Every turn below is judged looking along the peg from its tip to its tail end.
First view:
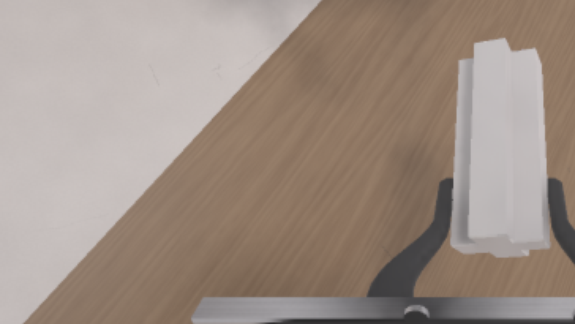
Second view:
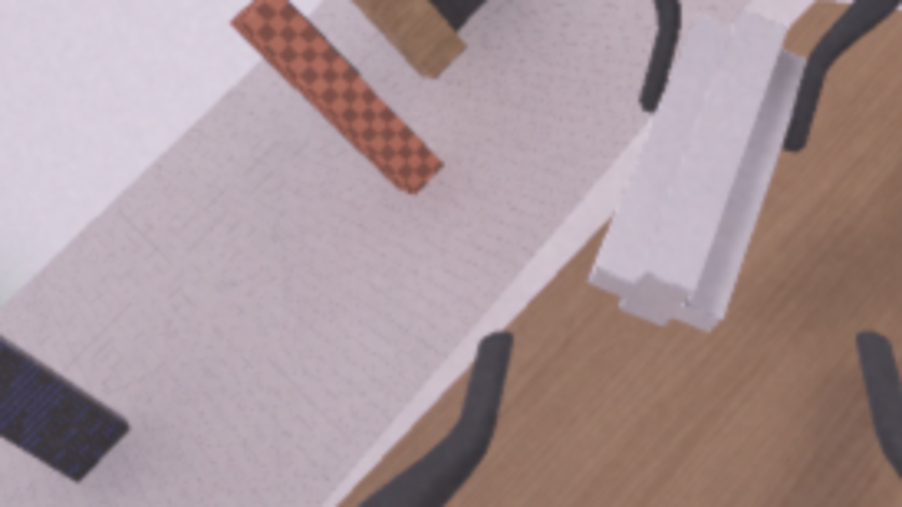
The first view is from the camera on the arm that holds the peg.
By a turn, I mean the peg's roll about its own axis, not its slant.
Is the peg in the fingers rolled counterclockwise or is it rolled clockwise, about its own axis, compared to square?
clockwise
